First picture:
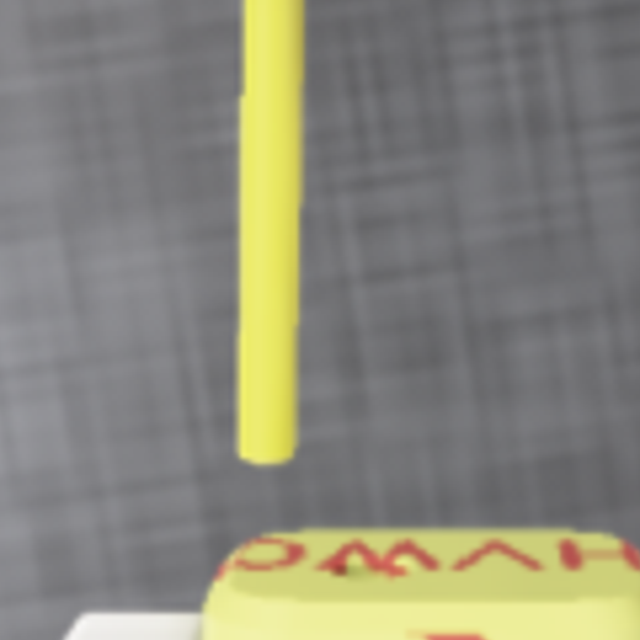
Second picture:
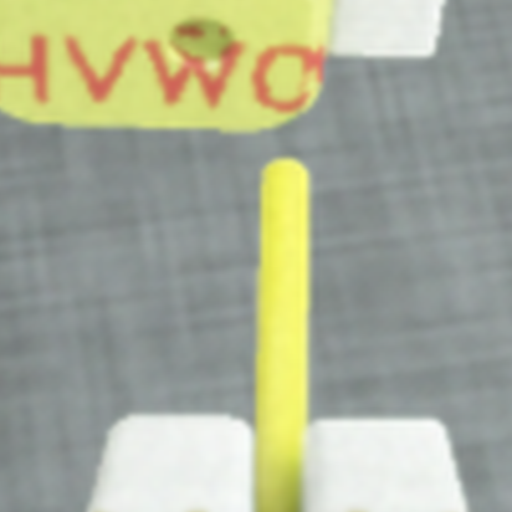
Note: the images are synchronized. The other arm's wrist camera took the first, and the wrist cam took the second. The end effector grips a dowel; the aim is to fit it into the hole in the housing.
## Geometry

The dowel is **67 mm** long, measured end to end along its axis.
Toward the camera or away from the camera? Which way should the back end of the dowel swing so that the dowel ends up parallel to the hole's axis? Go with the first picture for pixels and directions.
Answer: away
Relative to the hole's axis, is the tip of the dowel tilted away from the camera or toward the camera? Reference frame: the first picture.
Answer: away
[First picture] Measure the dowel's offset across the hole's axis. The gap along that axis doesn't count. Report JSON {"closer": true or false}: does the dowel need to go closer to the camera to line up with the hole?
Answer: {"closer": true}
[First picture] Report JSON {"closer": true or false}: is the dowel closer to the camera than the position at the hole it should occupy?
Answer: {"closer": false}
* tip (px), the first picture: [267, 452]
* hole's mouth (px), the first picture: [370, 567]
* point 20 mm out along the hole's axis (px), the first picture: [368, 281]
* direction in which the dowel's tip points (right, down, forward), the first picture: [-0.05, 0.92, 0.39]
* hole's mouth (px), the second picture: [201, 43]
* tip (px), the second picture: [284, 177]
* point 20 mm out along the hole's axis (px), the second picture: [201, 215]
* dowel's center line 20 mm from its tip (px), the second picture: [281, 329]
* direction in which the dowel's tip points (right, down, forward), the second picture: [-0.02, -0.72, 0.70]
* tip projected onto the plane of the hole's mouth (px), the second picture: [283, 128]
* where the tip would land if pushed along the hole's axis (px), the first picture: [268, 532]
